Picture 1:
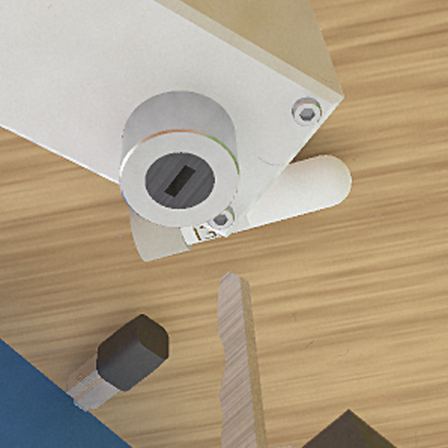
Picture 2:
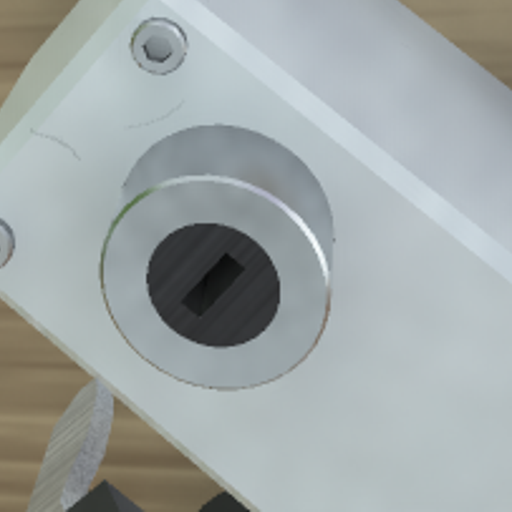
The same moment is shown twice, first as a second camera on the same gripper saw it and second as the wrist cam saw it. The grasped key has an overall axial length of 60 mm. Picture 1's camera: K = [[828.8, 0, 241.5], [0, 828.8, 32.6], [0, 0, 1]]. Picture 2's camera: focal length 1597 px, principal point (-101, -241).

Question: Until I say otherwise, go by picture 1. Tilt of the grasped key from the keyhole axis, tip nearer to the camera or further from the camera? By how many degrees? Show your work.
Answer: Tip at (229, 278)
20 mm back along its center line: (237, 384)
If it were straight, that would be at (238, 386)
The difference has a component of 1.9 px nearer to the camera
At about 5.34 px/mm, that's 1.9 / 5.34 = 0.4 mm
Its tail end leans asin(0.4 / 20) = 1° that way, so its tip points further from the camera
Final answer: further, 1°
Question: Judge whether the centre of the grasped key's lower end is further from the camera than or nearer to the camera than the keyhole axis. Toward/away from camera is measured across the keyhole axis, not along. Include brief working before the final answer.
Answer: Picture 1: tip at (229, 278), keyhole at (179, 181)
Picture 2: tip at (95, 392), keyhole at (212, 285)
Let g be the gap along the axis, d the offset away from picture 1's camera, and s the offset to the right in picture 1
s ≈ 7.3 mm
In picture 1 it looks 14.8 mm out along the axis: 0.6 g + 0.8 d - 0.03 s = 14.8
In picture 2 it looks 10.5 mm out along the axis: 0.45 g - 0.89 d + 0.11 s = 10.5
Solving: g = 23.6 mm, d = 1.1 mm
Final answer: further
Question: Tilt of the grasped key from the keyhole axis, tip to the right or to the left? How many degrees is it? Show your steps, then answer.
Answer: Tip at (229, 278)
20 mm back along its center line: (237, 384)
If it were straight, that would be at (238, 386)
The difference has a component of 0.1 px to the left
At about 7.6 px/mm, that's 0.1 / 7.6 = 0.0 mm
Its tail end leans asin(0.0 / 20) = 0° that way
Final answer: 0°
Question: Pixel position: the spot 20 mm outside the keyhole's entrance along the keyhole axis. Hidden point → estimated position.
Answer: (180, 258)
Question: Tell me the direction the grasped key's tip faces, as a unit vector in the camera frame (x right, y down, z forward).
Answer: [-0.07, -0.43, 0.90]
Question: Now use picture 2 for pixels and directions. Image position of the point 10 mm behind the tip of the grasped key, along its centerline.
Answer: (74, 463)
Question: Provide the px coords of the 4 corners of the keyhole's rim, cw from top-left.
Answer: (226, 252), (245, 268), (199, 317), (180, 301)
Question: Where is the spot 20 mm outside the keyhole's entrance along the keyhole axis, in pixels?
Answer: (191, 396)
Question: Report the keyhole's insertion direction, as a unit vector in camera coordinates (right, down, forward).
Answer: [0.28, -0.15, 0.95]
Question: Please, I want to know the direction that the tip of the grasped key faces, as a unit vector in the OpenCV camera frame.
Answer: [0.27, -0.16, 0.95]
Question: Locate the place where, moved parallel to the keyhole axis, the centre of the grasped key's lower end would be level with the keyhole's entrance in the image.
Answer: (135, 262)
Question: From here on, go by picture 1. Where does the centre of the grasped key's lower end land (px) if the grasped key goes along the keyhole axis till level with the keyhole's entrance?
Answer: (221, 184)
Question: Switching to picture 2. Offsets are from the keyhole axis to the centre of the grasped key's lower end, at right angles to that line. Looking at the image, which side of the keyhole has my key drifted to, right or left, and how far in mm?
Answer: Left, 7.4 mm
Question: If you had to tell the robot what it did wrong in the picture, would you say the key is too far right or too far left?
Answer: I'd say it's too far left.
